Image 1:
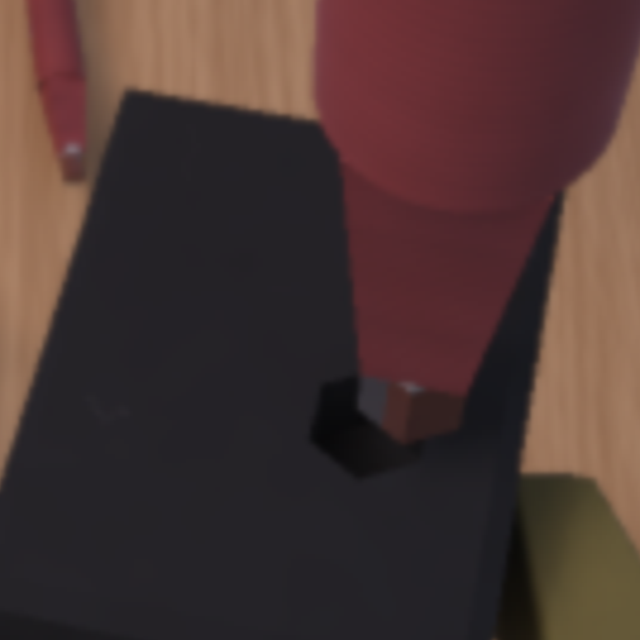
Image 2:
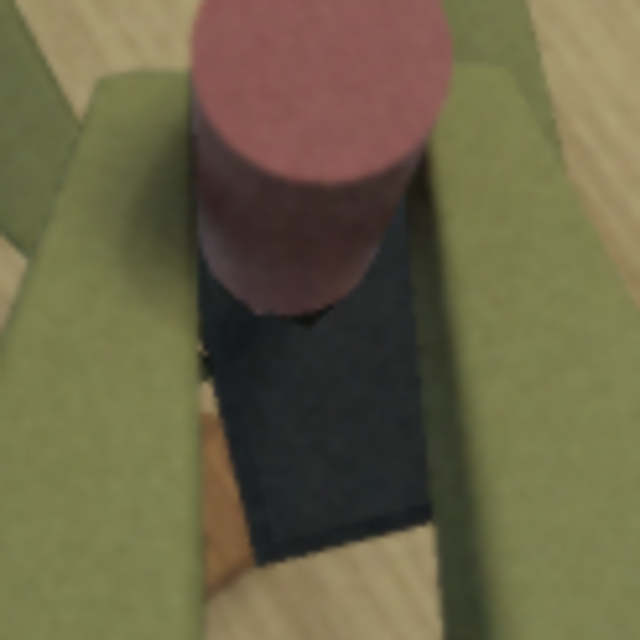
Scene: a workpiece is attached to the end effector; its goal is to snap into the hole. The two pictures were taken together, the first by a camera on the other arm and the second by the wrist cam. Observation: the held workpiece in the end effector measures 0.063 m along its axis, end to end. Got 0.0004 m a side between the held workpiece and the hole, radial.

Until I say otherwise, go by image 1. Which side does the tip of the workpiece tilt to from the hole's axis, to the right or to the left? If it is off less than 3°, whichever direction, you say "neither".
neither
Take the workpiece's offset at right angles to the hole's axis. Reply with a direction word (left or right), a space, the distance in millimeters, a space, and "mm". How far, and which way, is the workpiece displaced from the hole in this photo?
right 1.8 mm
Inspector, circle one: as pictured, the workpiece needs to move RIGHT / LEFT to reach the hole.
Left
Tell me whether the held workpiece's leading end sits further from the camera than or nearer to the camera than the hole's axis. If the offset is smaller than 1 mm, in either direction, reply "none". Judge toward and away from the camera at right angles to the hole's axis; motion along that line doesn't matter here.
none
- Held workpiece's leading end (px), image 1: (412, 396)
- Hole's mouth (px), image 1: (369, 423)
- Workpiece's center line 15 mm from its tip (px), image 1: (443, 217)
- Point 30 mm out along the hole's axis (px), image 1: (422, 23)
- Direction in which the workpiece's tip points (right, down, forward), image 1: [0.03, 0.48, 0.87]
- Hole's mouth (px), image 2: (299, 286)
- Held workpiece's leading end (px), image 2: (276, 282)
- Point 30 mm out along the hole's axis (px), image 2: (320, 209)
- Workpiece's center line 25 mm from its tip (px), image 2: (288, 218)
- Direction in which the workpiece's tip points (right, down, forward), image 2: [0.01, 0.32, 0.95]
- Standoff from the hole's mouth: 3.8 mm
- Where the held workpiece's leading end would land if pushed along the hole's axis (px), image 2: (275, 290)
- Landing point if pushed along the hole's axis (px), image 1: (406, 432)
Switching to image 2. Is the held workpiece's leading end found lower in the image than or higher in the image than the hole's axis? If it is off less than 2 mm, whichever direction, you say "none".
none
